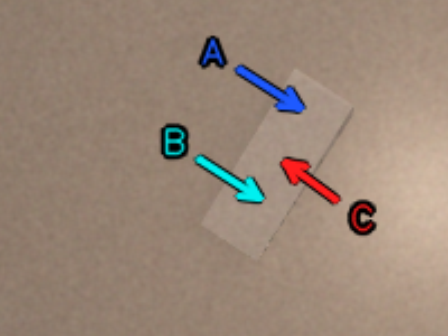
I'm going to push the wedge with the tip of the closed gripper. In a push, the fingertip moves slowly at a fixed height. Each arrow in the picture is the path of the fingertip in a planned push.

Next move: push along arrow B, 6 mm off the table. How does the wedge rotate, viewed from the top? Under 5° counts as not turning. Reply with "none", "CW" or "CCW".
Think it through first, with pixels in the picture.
The push goes from (199, 159) to (259, 198).
In the picture, it goes mostly right.
The center of mass is at (289, 147).
The push's line passes below the center of mass.
Pushing right, below the center of mass, turns it counterclockwise.
Answer: CCW
